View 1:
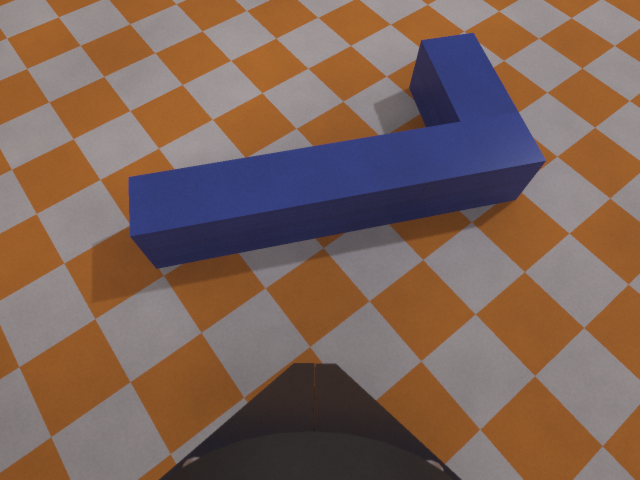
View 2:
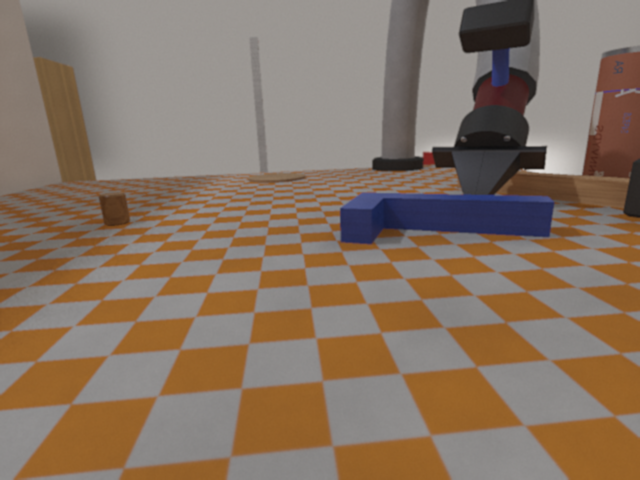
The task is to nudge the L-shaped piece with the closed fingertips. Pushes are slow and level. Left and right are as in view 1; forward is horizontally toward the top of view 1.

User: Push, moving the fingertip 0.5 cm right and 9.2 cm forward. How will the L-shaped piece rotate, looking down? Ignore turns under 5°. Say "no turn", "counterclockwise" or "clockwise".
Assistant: clockwise

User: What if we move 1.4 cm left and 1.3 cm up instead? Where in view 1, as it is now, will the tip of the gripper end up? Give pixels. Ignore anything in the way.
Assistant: [260, 359]

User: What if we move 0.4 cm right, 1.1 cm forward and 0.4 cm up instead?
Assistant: [328, 329]

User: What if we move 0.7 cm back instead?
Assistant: [314, 395]

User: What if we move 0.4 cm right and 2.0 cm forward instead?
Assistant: [329, 303]
